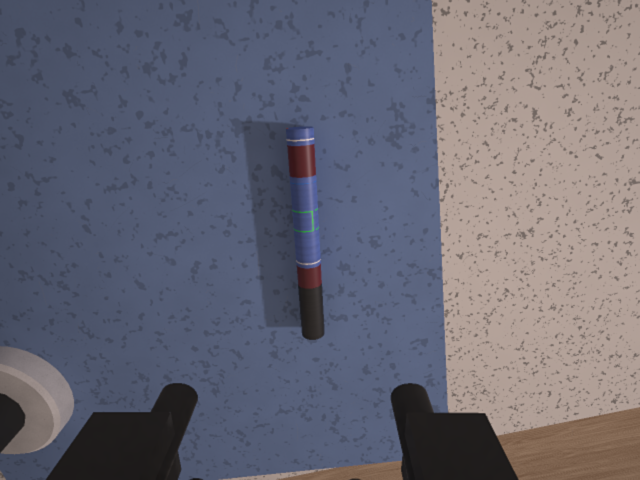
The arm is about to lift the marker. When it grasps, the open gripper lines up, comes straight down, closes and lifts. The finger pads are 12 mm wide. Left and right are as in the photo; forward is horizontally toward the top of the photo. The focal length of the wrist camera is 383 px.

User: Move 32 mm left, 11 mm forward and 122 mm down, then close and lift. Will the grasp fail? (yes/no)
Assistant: yes
